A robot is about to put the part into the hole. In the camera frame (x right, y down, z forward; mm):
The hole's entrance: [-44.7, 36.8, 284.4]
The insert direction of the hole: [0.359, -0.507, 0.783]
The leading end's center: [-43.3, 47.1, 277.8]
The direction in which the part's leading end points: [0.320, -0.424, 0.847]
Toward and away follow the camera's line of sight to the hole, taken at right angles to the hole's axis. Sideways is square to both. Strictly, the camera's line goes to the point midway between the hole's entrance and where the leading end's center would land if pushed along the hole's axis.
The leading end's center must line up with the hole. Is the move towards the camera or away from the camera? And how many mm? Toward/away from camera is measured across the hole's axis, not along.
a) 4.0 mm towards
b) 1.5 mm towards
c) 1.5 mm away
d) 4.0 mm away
b
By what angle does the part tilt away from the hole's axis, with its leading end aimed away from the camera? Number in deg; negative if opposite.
6
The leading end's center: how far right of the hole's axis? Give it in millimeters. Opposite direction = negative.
7.2
